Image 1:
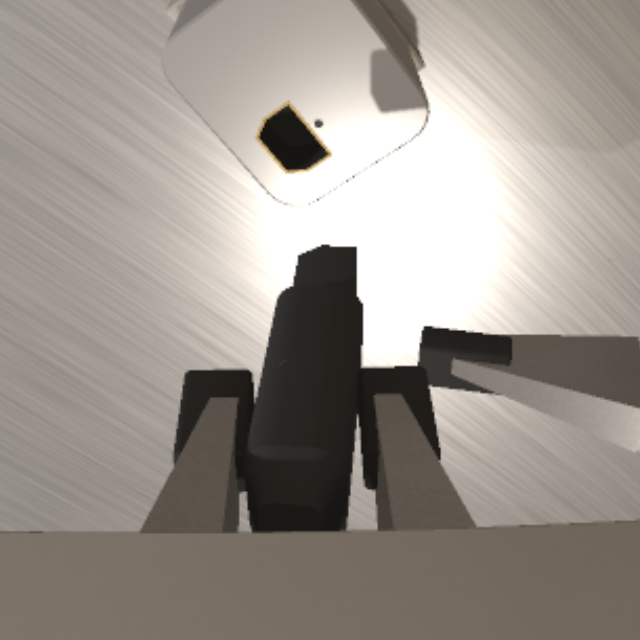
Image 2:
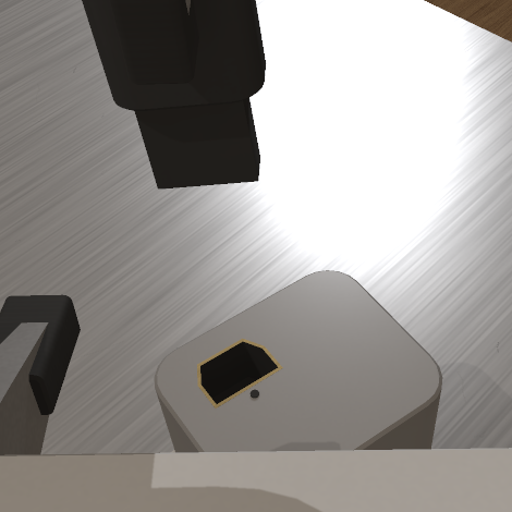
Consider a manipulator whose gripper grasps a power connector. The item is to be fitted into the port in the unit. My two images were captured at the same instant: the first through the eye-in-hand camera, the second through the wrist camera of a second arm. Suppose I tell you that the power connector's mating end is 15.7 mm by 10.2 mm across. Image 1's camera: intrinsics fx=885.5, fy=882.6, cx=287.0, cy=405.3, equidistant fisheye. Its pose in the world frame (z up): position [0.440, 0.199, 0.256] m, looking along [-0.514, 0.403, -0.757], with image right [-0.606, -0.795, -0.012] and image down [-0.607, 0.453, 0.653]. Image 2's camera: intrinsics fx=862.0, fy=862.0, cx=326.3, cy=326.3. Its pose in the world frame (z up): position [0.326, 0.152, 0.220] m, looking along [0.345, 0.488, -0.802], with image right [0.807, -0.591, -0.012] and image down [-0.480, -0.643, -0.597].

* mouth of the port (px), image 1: (290, 142)
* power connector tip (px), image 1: (328, 280)
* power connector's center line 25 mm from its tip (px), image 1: (314, 379)
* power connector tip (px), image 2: (211, 166)
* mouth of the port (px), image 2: (234, 369)
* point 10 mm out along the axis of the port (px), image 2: (230, 343)
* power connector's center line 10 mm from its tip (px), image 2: (198, 111)
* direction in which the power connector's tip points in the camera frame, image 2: [0.10, 0.68, 0.73]
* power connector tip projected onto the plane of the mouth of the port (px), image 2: (248, 396)
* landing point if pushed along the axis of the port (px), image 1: (320, 128)
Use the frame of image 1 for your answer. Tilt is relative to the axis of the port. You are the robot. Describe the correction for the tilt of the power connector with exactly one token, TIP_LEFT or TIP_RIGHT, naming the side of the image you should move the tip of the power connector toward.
TIP_LEFT
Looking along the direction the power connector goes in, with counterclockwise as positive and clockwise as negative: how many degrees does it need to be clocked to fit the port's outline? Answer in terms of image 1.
35.8°
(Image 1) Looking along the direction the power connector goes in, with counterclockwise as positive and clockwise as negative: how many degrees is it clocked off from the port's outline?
-35.8°
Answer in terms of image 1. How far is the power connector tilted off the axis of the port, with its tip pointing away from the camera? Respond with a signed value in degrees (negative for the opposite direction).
-4.9
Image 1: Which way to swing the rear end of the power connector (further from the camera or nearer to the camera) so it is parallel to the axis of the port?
nearer
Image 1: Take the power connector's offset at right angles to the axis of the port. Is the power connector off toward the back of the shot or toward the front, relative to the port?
Toward the front
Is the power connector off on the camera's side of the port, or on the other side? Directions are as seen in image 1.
the camera's side
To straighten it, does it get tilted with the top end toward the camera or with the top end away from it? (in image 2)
Top toward
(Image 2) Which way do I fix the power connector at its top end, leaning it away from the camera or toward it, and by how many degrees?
Toward the camera, 7.2°
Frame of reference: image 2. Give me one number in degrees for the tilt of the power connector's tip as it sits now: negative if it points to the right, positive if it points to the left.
-3.5°
